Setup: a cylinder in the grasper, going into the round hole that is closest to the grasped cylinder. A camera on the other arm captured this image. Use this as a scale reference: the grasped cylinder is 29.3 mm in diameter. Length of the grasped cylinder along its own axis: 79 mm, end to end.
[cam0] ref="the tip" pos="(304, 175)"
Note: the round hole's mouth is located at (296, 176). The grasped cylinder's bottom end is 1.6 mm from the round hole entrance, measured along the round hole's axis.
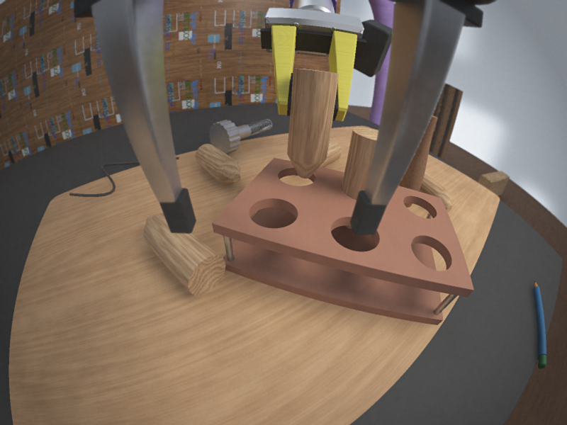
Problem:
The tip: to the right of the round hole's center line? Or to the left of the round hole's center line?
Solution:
Right
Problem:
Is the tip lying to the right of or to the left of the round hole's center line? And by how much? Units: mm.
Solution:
Right, 5.8 mm
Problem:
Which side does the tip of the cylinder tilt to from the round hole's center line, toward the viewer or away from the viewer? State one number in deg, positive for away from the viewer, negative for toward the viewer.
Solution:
0
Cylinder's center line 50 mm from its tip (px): (311, 112)
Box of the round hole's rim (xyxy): [277, 167, 315, 185]
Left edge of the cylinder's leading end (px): (298, 174)
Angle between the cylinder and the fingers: 55 degrees
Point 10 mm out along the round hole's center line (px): (297, 164)
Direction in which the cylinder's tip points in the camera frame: [-0.06, 0.79, 0.61]
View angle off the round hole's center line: 62 degrees
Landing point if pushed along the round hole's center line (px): (304, 177)
